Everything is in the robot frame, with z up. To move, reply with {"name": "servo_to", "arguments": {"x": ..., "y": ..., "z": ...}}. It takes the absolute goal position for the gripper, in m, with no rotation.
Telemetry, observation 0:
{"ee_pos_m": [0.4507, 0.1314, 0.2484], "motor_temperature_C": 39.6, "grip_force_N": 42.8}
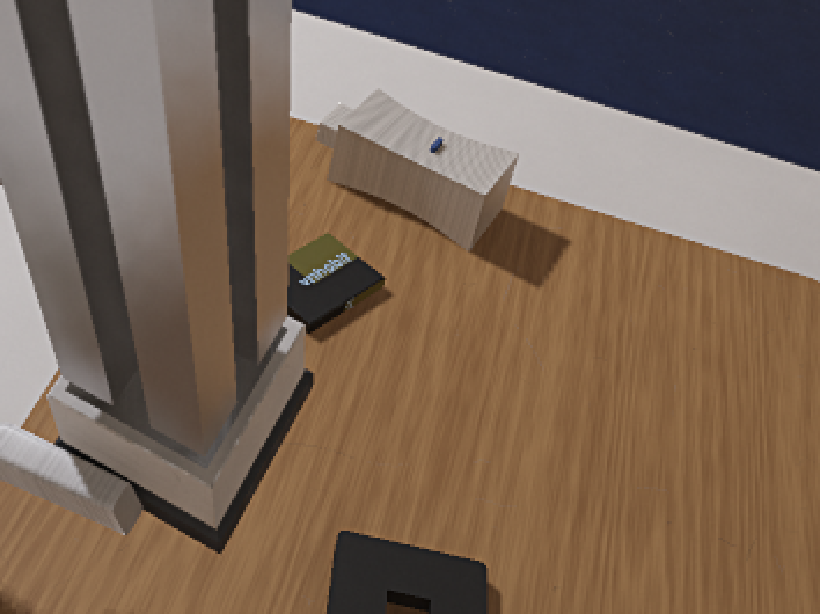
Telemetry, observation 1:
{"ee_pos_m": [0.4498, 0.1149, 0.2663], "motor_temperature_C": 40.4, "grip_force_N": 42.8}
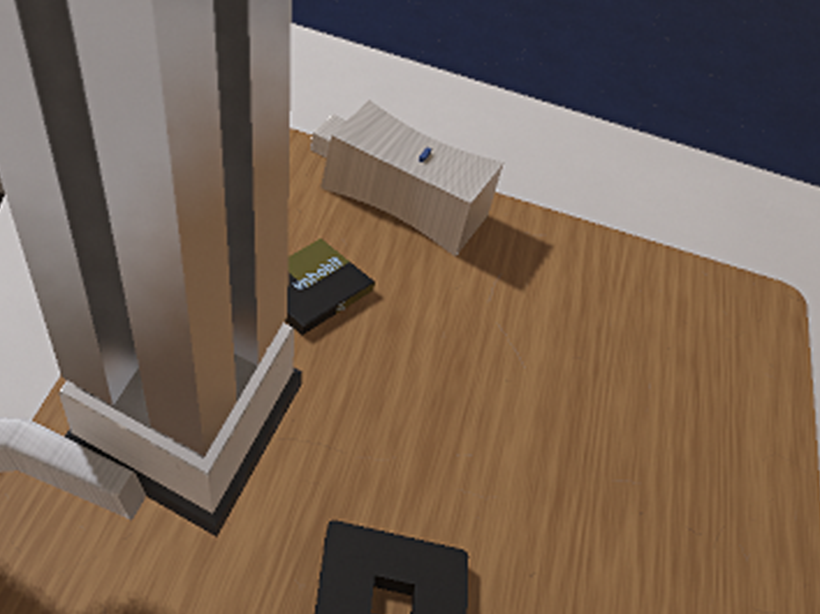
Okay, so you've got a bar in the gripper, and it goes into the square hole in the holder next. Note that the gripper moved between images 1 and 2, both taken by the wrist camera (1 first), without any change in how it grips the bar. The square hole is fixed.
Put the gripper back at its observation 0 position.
{"name": "servo_to", "arguments": {"x": 0.4507, "y": 0.1314, "z": 0.2484}}
